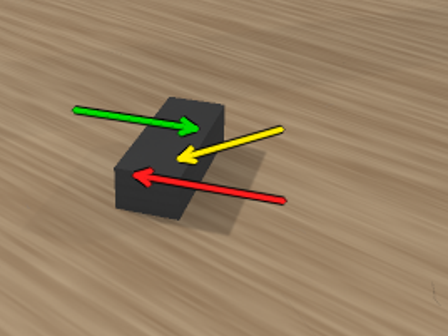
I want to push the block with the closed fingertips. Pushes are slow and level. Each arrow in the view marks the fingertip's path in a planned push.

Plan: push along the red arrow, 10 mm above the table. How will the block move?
It slides, and turns clockwise by about 35° (seen from above).

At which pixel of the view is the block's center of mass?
(173, 153)

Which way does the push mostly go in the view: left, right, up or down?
left
